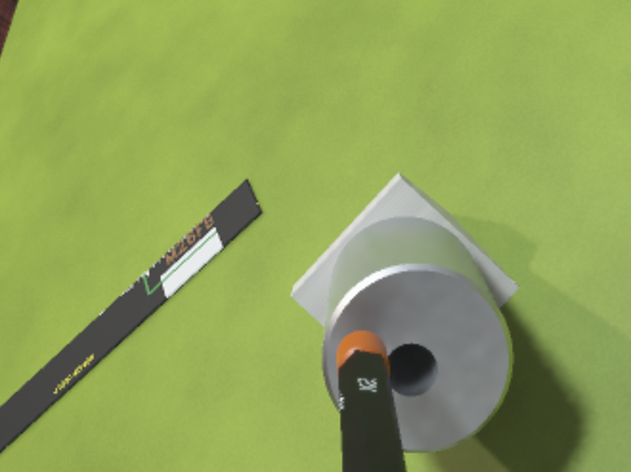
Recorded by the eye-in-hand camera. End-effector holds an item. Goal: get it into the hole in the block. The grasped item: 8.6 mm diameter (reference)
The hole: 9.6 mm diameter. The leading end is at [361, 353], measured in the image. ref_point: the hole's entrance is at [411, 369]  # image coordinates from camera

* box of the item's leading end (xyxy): [342, 334, 380, 371]
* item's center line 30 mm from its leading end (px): [371, 435]
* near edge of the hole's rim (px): [408, 343]
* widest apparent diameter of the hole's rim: 53 px
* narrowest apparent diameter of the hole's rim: 53 px
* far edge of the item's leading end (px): [363, 371]
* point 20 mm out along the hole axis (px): [418, 414]
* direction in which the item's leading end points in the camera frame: [-0.04, -0.06, 1.00]
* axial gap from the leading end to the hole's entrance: 8.9 mm
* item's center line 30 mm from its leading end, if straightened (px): [362, 425]
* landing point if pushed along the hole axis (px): [361, 336]
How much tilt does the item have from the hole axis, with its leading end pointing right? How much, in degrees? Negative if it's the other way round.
-2
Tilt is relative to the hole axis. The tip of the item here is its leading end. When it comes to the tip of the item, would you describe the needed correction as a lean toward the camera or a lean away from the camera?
Away
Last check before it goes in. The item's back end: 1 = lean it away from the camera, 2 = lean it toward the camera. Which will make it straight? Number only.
2
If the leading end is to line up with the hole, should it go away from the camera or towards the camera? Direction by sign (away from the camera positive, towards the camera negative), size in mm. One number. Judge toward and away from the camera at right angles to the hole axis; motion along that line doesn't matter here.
6.8
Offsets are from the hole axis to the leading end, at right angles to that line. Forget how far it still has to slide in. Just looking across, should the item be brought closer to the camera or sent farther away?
farther away
